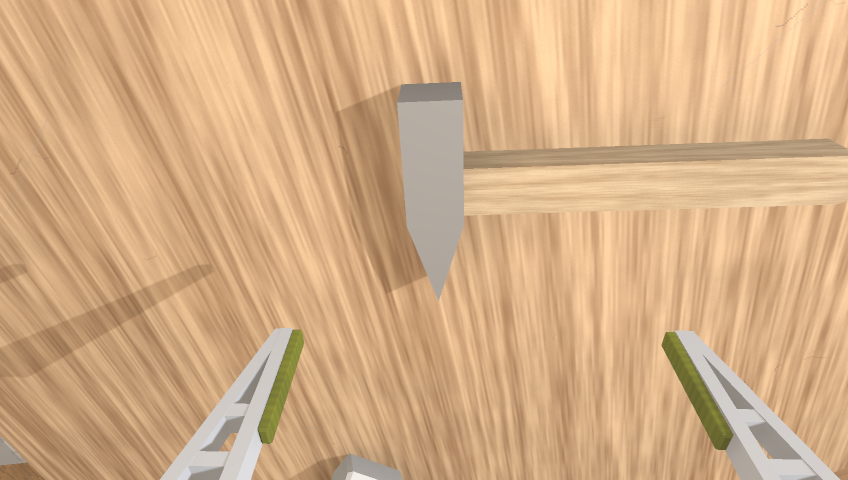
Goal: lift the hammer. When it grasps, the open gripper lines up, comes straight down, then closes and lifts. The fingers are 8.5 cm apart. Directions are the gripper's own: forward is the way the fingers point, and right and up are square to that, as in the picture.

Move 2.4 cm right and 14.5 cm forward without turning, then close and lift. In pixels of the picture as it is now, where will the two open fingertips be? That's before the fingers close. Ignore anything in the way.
(421, 126) and (599, 125)

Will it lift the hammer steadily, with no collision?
No

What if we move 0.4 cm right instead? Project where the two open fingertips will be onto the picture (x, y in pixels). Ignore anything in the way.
(318, 335) and (678, 337)

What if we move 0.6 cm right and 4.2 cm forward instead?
(352, 241) and (629, 241)

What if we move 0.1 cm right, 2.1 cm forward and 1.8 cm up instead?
(317, 225) and (655, 225)

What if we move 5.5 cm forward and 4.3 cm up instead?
(325, 91) and (625, 88)

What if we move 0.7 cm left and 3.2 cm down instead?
(295, 421) and (608, 425)

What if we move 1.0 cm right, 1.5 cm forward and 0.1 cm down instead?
(354, 299) and (679, 300)

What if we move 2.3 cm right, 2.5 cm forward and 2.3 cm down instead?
(409, 333) and (691, 335)

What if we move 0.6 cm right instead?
(330, 335) and (690, 337)
